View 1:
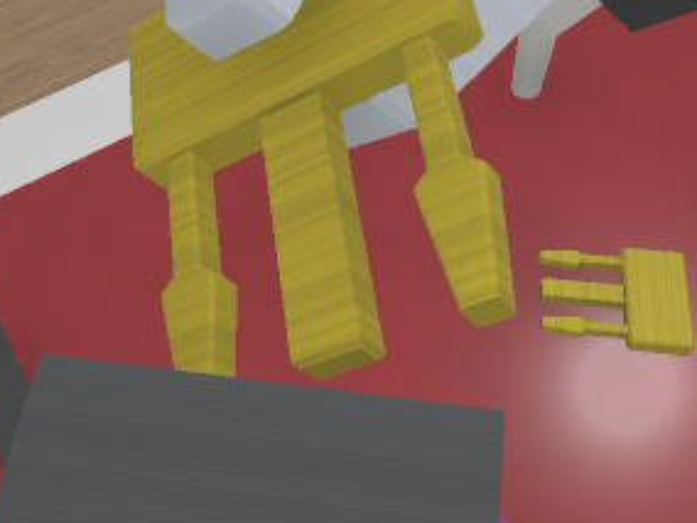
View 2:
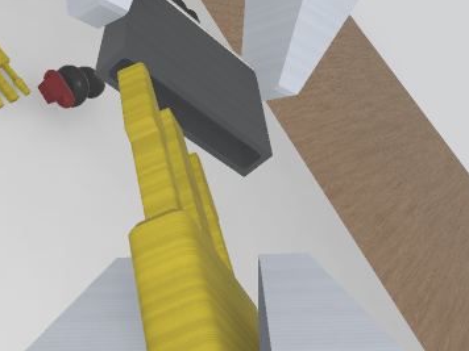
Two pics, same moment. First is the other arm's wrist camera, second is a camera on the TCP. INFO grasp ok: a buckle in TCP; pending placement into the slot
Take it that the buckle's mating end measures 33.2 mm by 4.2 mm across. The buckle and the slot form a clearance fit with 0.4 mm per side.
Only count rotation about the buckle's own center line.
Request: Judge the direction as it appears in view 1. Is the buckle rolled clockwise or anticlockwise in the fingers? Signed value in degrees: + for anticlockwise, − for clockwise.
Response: -15
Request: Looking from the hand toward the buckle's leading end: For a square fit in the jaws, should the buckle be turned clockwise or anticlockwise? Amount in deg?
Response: 15° clockwise
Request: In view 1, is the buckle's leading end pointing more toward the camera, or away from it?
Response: toward
